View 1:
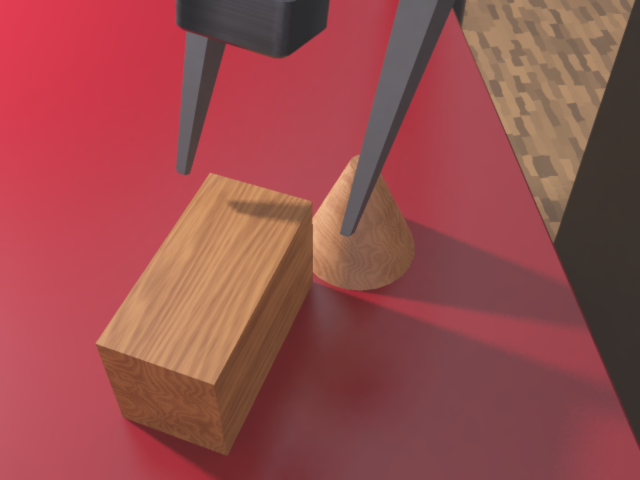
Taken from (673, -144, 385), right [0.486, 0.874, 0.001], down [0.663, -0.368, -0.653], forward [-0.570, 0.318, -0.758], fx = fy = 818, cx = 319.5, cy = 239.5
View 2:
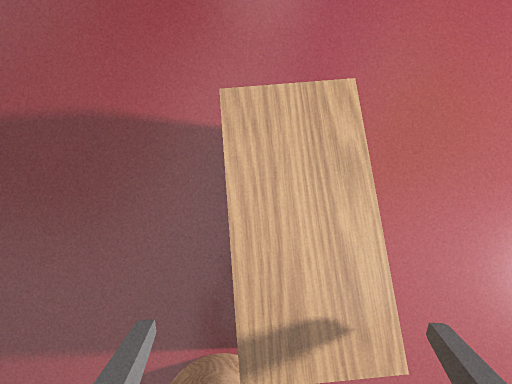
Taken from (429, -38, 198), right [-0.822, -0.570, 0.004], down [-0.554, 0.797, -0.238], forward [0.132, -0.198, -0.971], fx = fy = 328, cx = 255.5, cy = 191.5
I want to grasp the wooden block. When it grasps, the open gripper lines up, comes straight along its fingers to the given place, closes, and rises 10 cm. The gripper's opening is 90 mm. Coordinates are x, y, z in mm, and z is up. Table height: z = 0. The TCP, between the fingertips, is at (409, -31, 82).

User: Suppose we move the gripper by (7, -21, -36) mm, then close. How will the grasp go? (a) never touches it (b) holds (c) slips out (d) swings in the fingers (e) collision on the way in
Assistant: b

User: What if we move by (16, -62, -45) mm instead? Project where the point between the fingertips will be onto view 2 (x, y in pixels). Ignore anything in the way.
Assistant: (322, 186)

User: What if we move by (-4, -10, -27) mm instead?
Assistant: (306, 301)

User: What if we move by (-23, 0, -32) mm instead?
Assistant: (330, 348)
